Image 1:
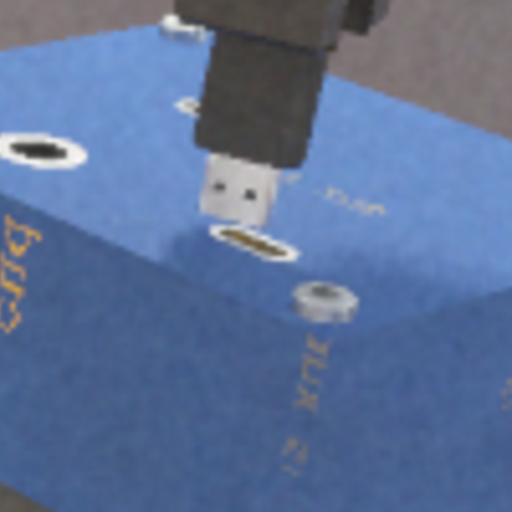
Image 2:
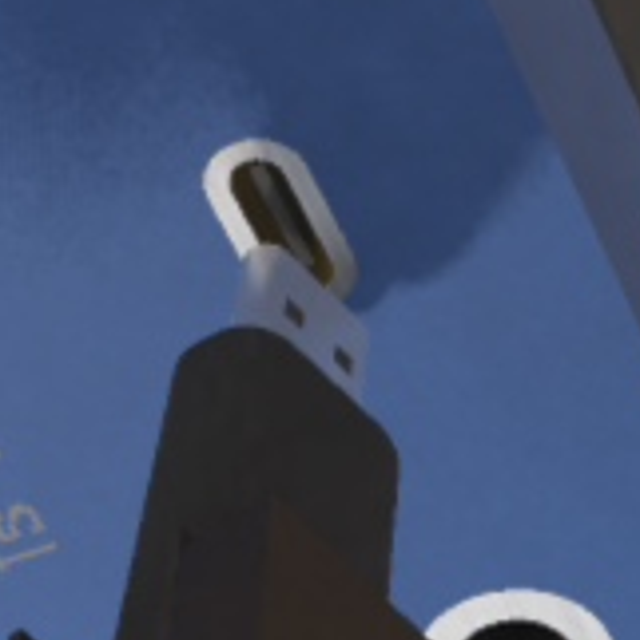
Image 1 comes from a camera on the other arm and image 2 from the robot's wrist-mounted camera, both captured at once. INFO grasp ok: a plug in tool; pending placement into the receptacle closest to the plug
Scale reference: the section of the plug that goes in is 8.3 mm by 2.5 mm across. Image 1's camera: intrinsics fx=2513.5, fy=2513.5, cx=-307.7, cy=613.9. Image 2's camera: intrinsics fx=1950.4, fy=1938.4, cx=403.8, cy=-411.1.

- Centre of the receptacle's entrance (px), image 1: [253, 242]
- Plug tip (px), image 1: [232, 219]
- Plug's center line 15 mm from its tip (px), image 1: [263, 81]
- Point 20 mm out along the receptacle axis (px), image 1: [289, 60]
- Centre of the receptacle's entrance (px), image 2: [281, 226]
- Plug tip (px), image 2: [306, 294]
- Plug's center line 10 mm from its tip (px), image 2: [281, 464]
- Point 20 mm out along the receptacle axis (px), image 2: [255, 558]
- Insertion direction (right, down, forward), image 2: [-0.01, -0.36, 0.93]
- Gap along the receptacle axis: 2 mm
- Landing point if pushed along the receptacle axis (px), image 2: [308, 273]
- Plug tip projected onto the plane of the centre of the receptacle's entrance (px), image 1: [230, 233]
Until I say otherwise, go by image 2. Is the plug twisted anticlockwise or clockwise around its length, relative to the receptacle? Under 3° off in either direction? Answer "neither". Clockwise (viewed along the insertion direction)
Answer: Anticlockwise
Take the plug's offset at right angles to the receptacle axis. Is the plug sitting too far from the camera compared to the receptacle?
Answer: Yes
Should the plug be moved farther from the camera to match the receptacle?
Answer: No
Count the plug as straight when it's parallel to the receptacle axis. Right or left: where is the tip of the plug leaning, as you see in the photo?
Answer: right
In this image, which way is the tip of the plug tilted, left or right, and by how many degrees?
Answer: Right, 4 degrees
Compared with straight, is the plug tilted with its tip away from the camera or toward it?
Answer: It's tilted with its tip toward the camera.
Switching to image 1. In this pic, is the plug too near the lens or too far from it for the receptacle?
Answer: Too far
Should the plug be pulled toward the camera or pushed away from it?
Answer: pulled
